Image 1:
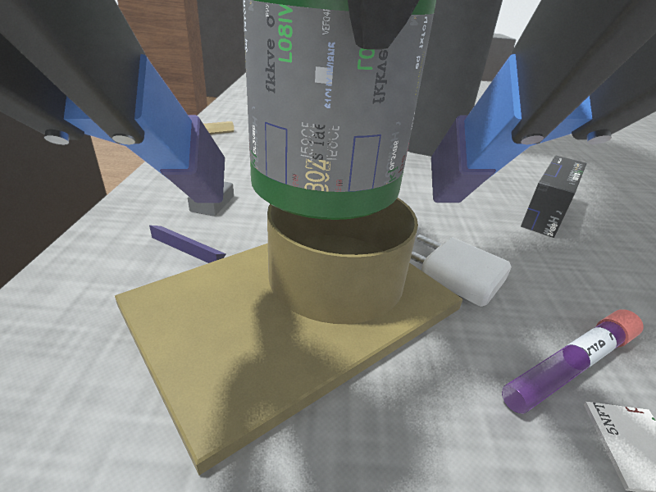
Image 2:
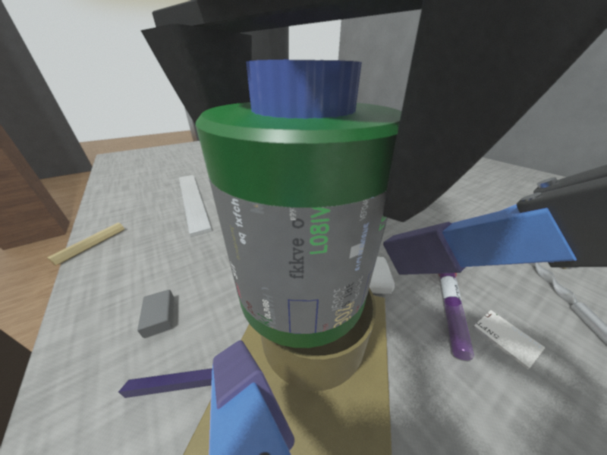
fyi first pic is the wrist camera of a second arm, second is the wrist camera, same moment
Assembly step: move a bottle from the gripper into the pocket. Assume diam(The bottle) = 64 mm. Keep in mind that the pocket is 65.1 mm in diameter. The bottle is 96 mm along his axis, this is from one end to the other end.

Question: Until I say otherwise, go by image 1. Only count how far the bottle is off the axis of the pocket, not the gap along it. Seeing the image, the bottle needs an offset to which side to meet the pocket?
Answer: The right
